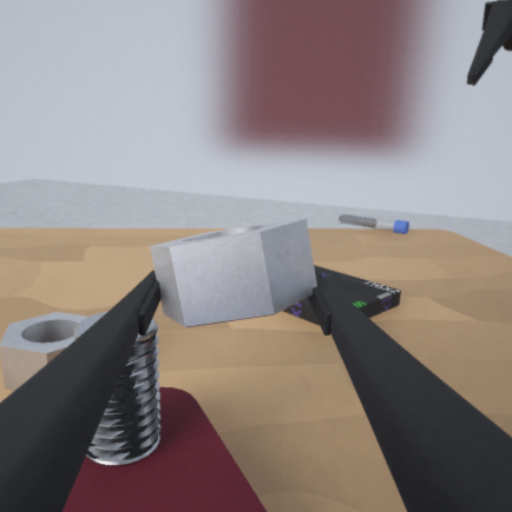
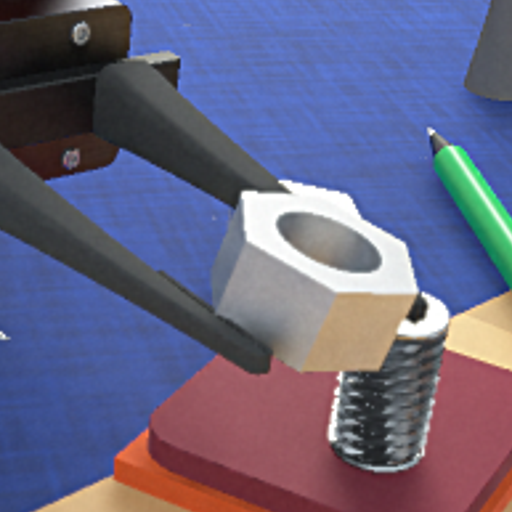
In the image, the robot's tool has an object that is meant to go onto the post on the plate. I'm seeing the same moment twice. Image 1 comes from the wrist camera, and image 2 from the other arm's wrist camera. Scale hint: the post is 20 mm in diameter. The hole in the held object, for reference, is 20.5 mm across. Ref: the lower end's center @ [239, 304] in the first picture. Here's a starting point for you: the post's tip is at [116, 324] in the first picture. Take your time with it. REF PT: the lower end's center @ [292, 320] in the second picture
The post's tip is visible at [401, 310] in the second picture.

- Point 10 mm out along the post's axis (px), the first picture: [114, 284]
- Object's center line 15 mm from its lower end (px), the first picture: [227, 241]
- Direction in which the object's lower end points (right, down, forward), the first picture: [0.18, 0.98, 0.12]
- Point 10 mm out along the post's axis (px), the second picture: [410, 264]
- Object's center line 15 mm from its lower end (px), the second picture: [324, 251]
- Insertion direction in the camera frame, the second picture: [-0.04, 0.80, 0.60]
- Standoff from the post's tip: 6 mm
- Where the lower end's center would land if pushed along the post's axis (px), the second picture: [288, 348]
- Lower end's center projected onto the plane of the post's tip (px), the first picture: [238, 327]
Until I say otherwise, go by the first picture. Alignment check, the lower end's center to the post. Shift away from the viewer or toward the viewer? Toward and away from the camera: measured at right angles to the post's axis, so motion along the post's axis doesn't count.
Away
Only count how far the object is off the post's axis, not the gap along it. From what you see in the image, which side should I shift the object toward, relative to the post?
The left
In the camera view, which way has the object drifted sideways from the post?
To the right
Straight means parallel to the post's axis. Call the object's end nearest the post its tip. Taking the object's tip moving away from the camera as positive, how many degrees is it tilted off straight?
-11°
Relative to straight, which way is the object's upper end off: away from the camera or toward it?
Its upper end is off away from the camera.
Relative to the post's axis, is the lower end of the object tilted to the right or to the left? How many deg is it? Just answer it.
Right, 10°
